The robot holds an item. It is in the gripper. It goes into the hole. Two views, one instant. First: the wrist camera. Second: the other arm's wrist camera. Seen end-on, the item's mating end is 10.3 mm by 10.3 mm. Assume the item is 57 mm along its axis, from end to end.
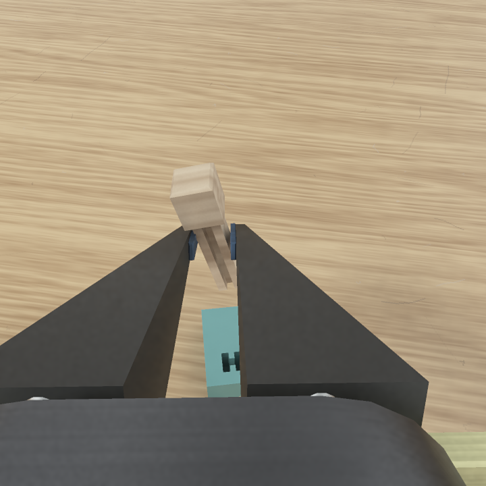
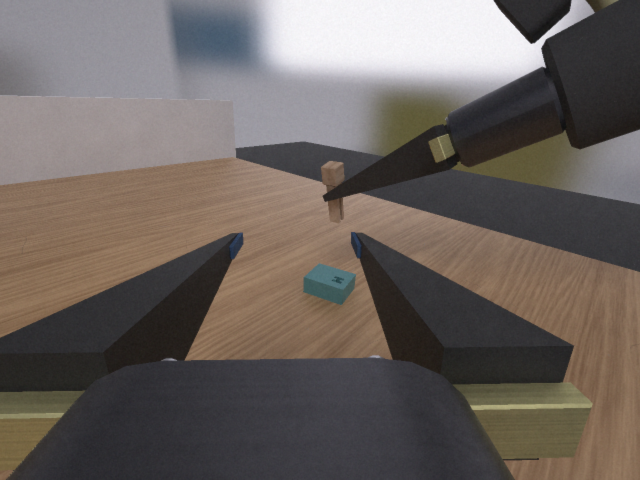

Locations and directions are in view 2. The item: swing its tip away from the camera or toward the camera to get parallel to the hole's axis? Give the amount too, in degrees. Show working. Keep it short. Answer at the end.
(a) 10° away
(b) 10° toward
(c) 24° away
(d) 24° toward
If it were straight, the item would be seen about 69° from end-on
It's seen about 59° from end-on
Its back end leans 69 - 59 = 10° toward the camera, so its tip points away from the camera
Answer: b
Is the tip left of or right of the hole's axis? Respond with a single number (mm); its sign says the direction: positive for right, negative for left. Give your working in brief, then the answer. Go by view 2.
Tip at (337,219), hole at (338,279)
Gap along the axis ≈ 66.8 mm
Pushed straight in, it lands at (332,278)
Its miss has a component of 6.0 px left
Scale that way ≈ 0.94 px/mm
Offset = 6.0 / 0.94 = 6.4 mm
Answer: -6.4
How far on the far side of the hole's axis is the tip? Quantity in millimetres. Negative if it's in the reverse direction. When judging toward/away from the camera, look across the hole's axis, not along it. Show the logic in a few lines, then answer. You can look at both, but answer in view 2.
View 2: tip at (337,219), hole at (338,279)
View 1: tip at (231,279), hole at (232,361)
Let g be the gap along the axis, d the offset away from view 2's camera, and s the offset to the right in view 2
s ≈ -6.4 mm
In view 2 it looks 58.1 mm out along the axis: 0.85 g + 0.53 d + 0.01 s = 58.1
In view 1 it looks -0.6 mm across the axis (right is positive): 0.88 d + 0.47 s = -0.6
Solving: g = 66.7 mm, d = 2.7 mm
Answer: 2.7
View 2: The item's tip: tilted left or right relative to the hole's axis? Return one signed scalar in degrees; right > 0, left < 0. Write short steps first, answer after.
Tip at (337,219)
50 mm back along its center line: (332,171)
If it were straight, that would be at (341,168)
The difference has a component of 7.9 px left
At about 1.11 px/mm, that's 7.9 / 1.11 = 7.1 mm
Its back end leans asin(7.1 / 50) = 8° that way, so its tip points right
Answer: 8
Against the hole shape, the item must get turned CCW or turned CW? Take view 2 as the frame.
CCW
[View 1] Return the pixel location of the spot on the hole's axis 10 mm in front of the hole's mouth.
(232,353)
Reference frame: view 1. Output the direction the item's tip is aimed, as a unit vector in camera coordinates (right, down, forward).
[0.21, 0.66, 0.72]
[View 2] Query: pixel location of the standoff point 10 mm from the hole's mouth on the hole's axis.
(338,271)
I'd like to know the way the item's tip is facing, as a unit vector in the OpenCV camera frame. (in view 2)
[0.11, 0.81, 0.58]
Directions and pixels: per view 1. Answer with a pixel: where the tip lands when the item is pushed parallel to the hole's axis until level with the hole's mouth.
(231,349)
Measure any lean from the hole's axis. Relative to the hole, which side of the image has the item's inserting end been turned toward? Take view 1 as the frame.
Right
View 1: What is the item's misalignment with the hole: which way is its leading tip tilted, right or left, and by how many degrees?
Right, 13 degrees
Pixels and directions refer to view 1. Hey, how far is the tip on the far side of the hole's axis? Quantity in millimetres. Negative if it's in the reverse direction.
6.9
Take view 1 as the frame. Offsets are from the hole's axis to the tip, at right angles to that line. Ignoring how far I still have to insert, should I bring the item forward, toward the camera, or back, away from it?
I should bring it forward.
